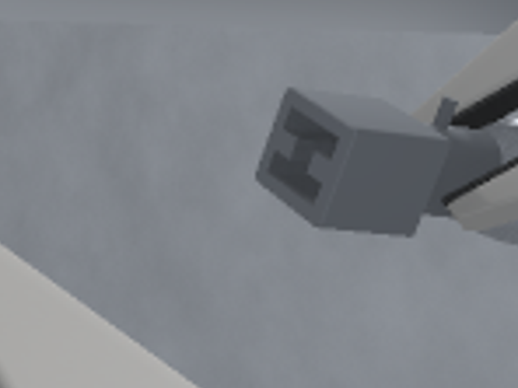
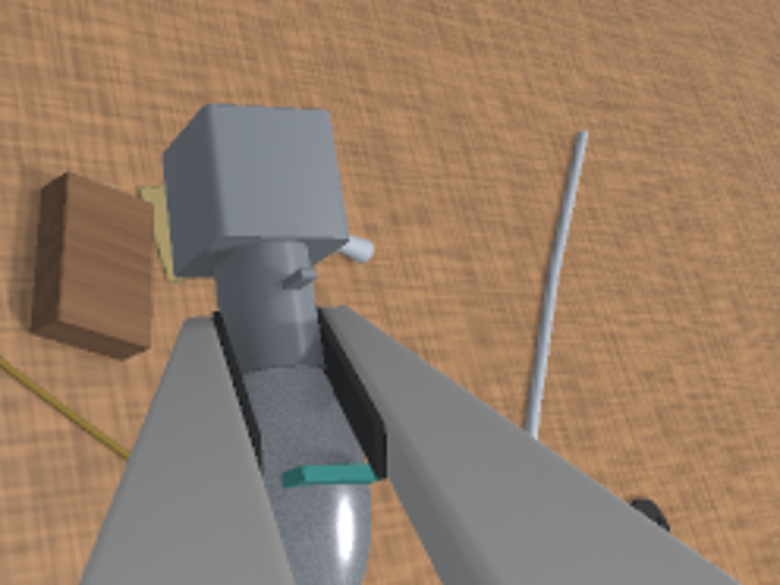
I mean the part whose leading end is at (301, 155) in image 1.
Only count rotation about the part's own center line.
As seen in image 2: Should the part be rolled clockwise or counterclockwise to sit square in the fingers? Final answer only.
counterclockwise
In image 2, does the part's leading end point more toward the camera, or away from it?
away
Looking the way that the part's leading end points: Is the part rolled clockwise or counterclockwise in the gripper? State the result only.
clockwise
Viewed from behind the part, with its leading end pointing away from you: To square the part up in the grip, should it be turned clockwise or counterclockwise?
counterclockwise
